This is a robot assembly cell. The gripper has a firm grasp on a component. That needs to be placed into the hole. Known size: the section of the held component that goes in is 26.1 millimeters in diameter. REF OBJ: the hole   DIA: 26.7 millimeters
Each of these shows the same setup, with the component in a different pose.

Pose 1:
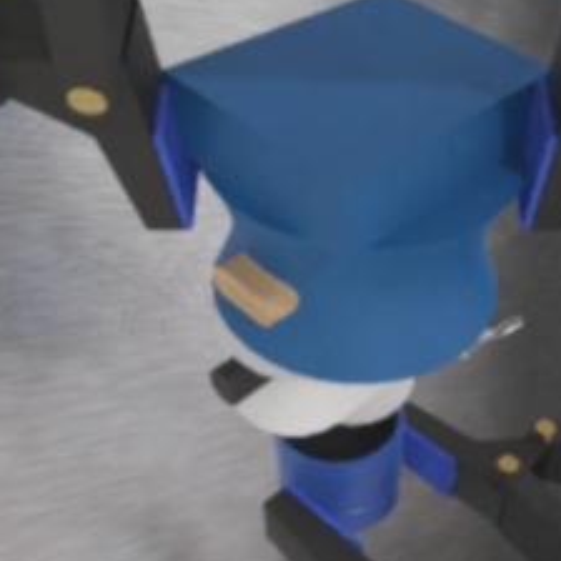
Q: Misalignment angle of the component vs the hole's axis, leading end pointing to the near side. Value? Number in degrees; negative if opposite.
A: -6.4

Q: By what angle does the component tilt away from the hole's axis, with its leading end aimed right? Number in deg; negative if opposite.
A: -2.6

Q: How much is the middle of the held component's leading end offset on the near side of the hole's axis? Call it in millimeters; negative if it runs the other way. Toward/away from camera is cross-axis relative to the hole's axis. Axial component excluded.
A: 0.8
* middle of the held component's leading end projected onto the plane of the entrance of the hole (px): [352, 417]
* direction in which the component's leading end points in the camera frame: [-0.09, 0.71, 0.69]

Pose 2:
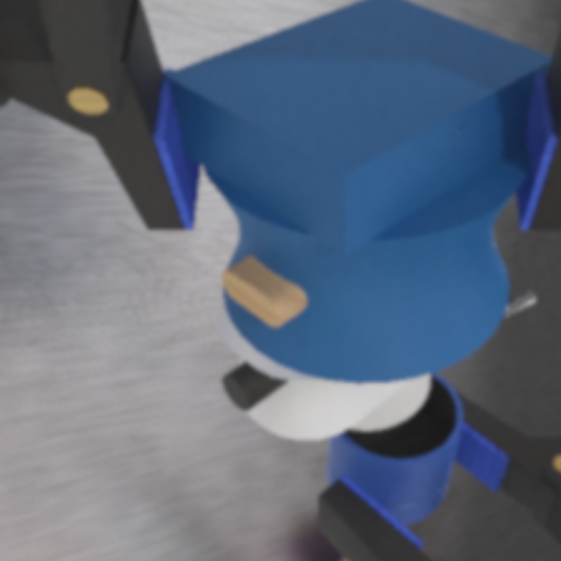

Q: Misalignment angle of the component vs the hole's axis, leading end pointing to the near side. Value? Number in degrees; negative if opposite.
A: -0.6

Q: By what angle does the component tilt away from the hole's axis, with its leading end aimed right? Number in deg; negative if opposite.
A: 3.5

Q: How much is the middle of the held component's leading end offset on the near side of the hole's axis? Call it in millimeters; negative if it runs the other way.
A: 0.9
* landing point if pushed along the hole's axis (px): [365, 408]
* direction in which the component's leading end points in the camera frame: [-0.04, 0.74, 0.67]

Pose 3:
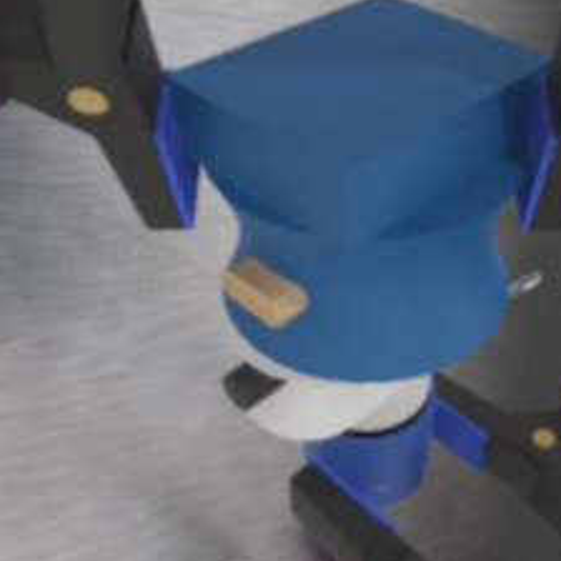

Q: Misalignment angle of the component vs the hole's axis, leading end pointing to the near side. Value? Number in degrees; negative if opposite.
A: 0.0

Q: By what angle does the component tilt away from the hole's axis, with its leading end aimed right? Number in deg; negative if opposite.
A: 0.0

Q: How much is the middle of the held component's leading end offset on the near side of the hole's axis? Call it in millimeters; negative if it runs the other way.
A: -0.2
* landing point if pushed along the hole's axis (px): [367, 387]
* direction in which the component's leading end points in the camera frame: [-0.04, 0.74, 0.67]

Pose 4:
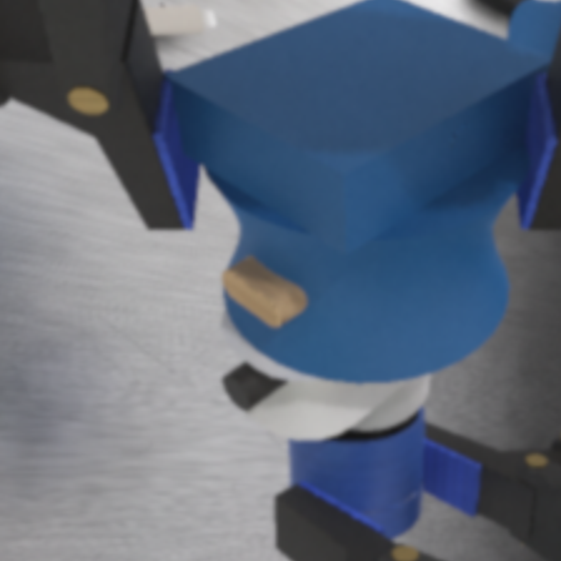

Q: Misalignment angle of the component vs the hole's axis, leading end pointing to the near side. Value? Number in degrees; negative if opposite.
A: -23.1

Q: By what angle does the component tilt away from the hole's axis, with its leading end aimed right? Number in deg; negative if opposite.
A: 0.0

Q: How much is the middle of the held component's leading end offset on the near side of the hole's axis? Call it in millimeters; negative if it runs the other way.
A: -0.1
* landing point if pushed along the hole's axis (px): [367, 410]
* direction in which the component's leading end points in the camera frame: [-0.04, 0.74, 0.67]

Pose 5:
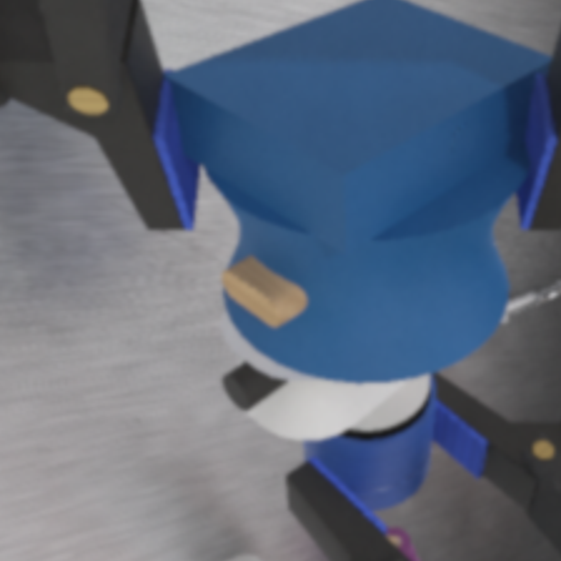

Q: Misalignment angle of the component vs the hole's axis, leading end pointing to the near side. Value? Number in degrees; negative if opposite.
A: 0.0

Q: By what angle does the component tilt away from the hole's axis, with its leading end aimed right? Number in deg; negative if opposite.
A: 0.0

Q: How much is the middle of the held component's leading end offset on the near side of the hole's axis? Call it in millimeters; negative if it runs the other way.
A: 0.0
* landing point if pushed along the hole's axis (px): [367, 389]
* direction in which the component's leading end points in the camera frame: [-0.04, 0.74, 0.67]

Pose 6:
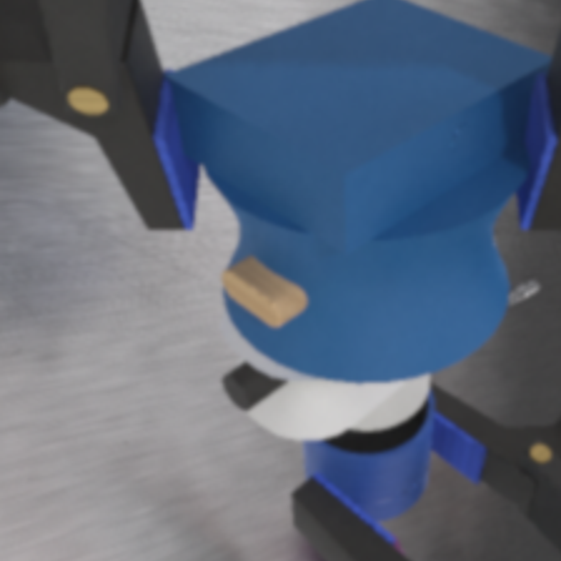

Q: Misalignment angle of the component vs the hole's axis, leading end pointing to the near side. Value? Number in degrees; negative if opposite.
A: 0.0

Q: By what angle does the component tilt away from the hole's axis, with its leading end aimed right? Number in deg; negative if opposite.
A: 0.0

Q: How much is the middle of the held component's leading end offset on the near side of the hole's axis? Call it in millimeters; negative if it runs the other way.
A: 0.0
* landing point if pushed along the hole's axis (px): [367, 404]
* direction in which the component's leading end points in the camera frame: [-0.04, 0.74, 0.67]

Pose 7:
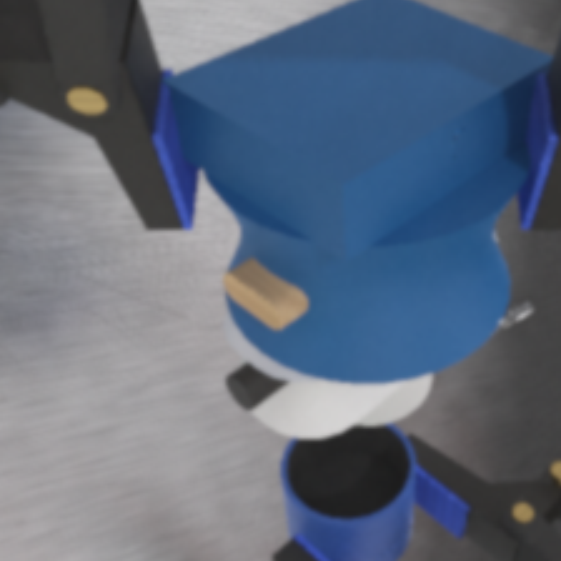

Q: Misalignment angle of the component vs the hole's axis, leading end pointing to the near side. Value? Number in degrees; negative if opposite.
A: -1.2

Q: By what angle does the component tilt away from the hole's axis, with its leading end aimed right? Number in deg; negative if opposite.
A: 0.4

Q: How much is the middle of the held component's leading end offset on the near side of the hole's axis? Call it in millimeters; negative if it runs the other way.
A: -10.6
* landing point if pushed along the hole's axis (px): [370, 424]
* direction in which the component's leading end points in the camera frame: [-0.03, 0.72, 0.69]
